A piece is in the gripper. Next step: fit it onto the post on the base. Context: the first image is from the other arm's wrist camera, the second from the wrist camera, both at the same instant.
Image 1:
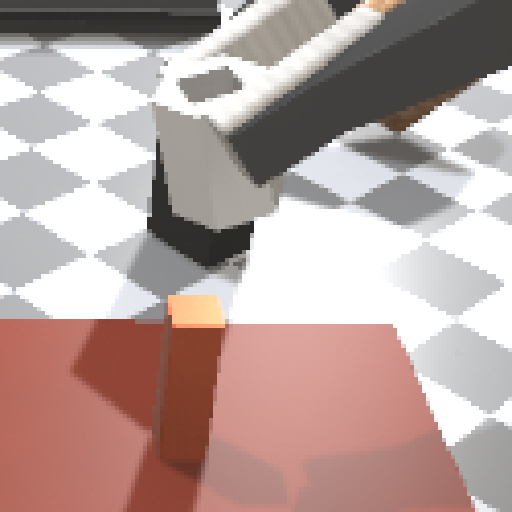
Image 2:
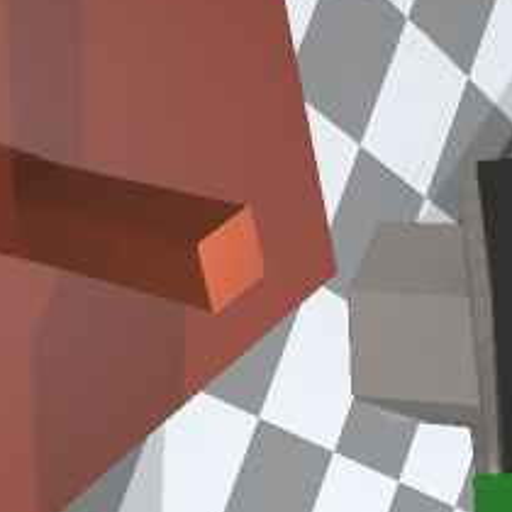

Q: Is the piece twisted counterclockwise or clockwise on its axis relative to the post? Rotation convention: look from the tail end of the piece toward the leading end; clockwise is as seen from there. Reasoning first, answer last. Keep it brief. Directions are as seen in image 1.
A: Across its leading end, its midline runs from (176, 213) to (282, 181)
Matched to the post, that would run from (174, 208) to (284, 186)
So it's rolled about 9° counterclockwise
Answer: Counterclockwise

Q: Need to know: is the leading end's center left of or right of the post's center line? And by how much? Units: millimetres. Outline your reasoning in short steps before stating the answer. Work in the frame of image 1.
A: Leading end at (229, 197), post at (195, 310)
Gap along the axis ≈ 23.7 mm
Pushed straight on, it lands at (215, 310)
Its miss has a component of 19.4 px right
Scale that way ≈ 5.5 px/mm
Offset = 19.4 / 5.5 = 3.5 mm
Answer: Right, 3.5 mm

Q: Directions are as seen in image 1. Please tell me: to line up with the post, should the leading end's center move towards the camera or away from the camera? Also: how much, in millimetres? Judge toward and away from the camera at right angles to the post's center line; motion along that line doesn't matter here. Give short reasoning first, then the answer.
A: Image 1: leading end at (229, 197), post at (195, 310)
Image 2: leading end at (382, 321), post at (232, 259)
Let g be the gap along the axis, d the offset away from image 1's camera, and s the offset to the right in image 1
s ≈ 3.5 mm
In image 1 it looks 20.0 mm out along the axis: 0.82 g + 0.57 d = 20.0
In image 2 it looks 2.4 mm across the axis (down is positive): 0.89 d + 0.46 s = 2.4
Solving: g = 23.8 mm, d = 0.9 mm
Answer: Towards, 0.9 mm

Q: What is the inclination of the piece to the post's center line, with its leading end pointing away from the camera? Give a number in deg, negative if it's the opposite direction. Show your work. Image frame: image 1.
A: If it were straight, the piece would be seen about 60° from end-on
It's seen about 57° from end-on
Its tail end leans 60 - 57 = 3° towards the camera, so its leading end points away from the camera
Answer: 3

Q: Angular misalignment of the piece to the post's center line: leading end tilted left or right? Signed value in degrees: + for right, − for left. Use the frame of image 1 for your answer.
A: 14
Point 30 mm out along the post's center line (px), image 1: (213, 165)
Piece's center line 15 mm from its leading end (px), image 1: (217, 124)
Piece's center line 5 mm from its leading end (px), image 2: (427, 324)
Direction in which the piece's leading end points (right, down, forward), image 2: [-0.92, -0.02, 0.40]
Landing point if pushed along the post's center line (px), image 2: (211, 276)

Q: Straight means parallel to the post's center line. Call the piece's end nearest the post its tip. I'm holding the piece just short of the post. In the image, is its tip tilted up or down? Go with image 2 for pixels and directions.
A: Down
